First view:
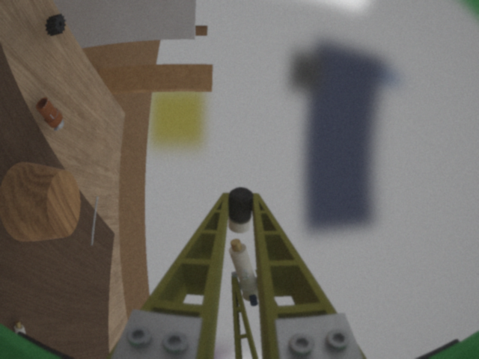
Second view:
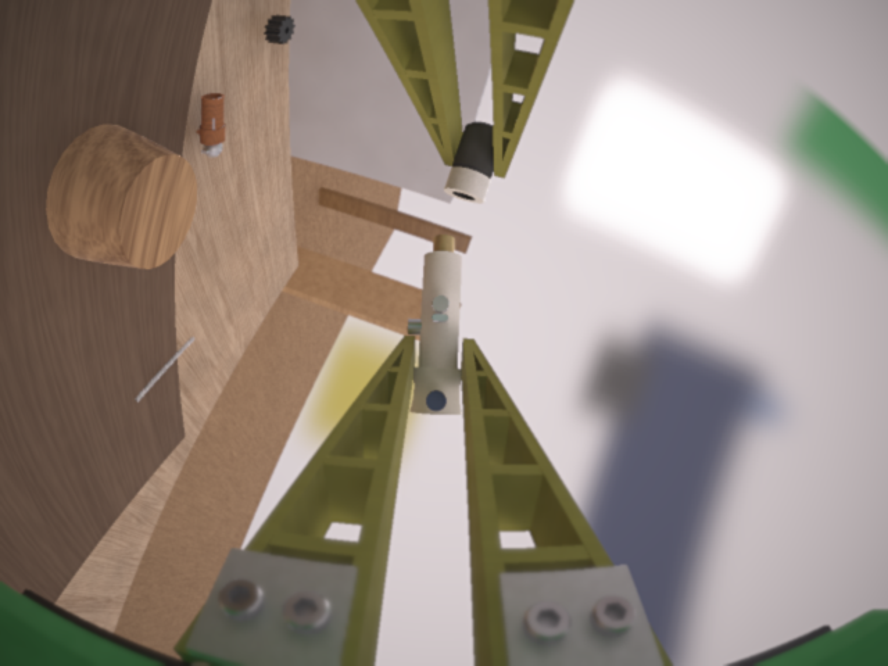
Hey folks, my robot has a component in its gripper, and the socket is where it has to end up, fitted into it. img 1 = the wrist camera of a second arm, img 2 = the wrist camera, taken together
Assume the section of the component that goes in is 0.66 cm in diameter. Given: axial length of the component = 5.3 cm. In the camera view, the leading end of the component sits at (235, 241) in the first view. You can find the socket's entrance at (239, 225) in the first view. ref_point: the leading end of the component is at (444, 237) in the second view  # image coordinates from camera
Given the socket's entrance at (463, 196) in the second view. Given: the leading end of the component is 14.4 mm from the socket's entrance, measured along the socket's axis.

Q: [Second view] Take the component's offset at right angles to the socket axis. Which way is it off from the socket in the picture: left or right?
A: Left
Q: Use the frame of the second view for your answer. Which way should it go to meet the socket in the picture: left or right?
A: Right
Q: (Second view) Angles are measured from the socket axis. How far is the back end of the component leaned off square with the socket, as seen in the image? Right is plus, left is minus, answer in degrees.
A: 14.1°
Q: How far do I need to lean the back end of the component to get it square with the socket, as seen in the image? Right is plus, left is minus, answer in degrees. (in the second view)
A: -14.1°
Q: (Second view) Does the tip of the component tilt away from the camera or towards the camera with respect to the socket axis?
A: Away
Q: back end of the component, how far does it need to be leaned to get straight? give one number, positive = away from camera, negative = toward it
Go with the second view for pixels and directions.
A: +12.8°
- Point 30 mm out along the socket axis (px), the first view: (237, 257)
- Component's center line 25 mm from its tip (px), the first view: (244, 269)
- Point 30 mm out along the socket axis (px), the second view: (434, 287)
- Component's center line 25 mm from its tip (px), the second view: (440, 317)
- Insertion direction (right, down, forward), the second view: [0.30, -0.95, -0.09]
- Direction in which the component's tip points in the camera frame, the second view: [0.05, -0.99, 0.11]
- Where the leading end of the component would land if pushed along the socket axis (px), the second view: (457, 194)
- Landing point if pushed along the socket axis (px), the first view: (235, 225)
